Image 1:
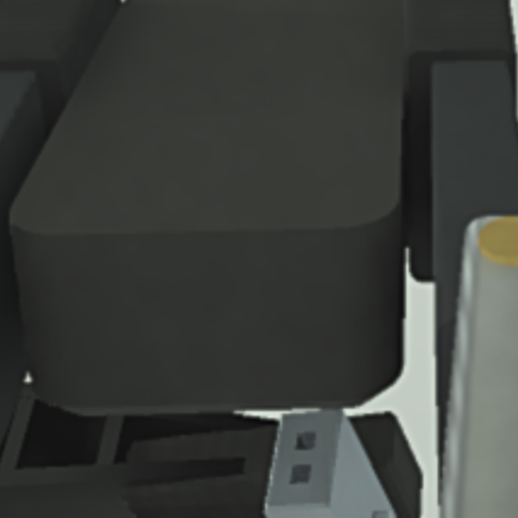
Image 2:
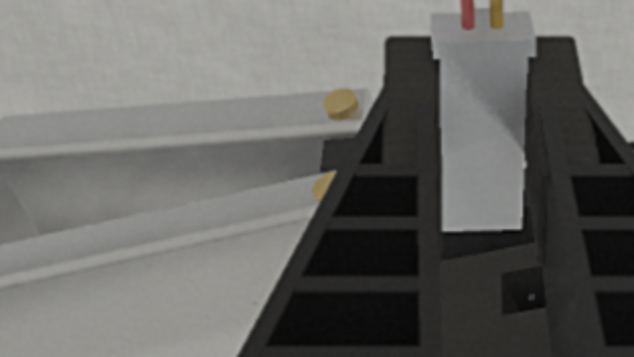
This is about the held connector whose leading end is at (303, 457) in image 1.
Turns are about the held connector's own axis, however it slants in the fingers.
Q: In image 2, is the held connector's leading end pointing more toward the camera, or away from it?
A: Away
